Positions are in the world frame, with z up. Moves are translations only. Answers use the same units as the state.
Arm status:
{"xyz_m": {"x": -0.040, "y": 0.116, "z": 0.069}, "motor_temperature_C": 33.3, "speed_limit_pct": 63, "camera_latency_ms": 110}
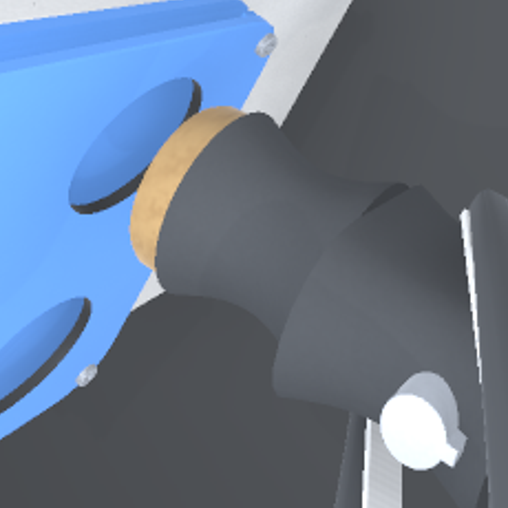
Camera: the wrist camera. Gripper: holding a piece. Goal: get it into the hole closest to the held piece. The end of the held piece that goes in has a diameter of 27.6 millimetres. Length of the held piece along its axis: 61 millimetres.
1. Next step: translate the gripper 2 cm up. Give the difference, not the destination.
{"x": 0.000, "y": 0.000, "z": 0.020}
